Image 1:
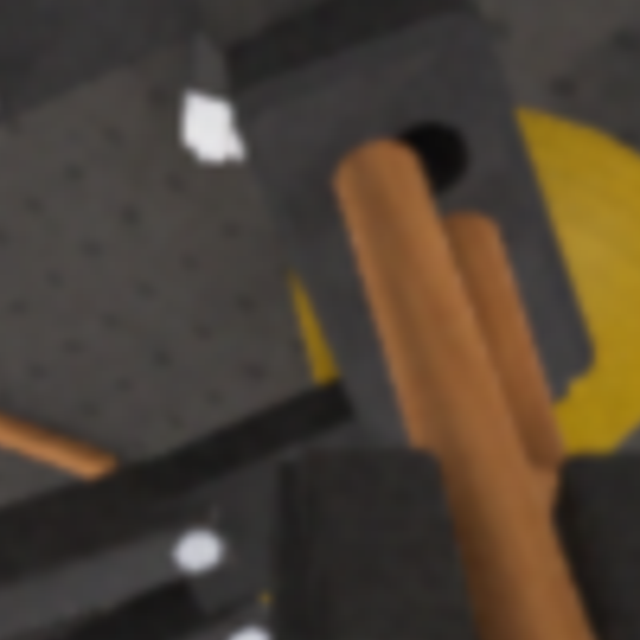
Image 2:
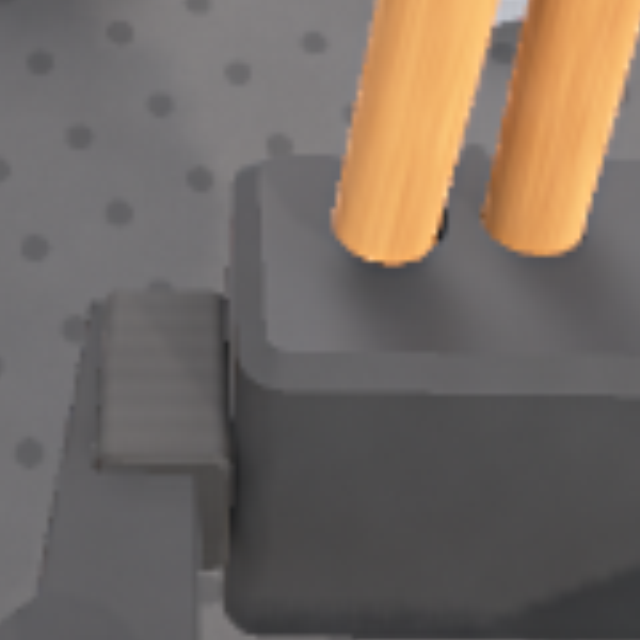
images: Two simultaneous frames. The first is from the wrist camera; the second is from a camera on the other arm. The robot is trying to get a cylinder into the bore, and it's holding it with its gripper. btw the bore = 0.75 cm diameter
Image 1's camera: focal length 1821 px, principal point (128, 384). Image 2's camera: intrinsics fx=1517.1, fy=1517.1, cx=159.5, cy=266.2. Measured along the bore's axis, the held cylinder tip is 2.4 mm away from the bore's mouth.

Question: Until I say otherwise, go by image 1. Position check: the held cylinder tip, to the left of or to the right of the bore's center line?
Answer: left
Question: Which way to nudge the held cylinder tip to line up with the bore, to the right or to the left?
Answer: right
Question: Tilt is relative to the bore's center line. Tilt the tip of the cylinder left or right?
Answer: Right
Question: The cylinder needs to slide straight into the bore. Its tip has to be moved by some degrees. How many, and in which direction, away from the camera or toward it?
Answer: 4 degrees, away from the camera.
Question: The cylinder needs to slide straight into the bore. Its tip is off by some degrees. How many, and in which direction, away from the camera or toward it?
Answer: 4 degrees, toward the camera.
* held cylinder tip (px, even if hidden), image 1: (376, 174)
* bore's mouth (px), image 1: (427, 160)
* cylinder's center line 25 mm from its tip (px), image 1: (433, 345)
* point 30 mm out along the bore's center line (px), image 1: (478, 350)
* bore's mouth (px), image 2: (396, 217)
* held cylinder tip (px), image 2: (382, 234)
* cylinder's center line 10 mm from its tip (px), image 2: (409, 119)
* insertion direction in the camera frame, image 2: [0.00, 0.70, 0.71]
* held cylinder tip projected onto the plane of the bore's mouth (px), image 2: (378, 259)
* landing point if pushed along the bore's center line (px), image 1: (374, 161)
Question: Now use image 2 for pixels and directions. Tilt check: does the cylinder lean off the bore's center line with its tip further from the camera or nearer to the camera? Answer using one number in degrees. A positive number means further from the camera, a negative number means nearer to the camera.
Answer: -3
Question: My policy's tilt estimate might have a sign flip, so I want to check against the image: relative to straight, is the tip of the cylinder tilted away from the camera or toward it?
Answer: The tip is tilted toward the camera.
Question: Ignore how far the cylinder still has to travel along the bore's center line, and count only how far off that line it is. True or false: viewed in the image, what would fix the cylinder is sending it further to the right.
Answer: True
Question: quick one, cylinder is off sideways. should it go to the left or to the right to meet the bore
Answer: to the right
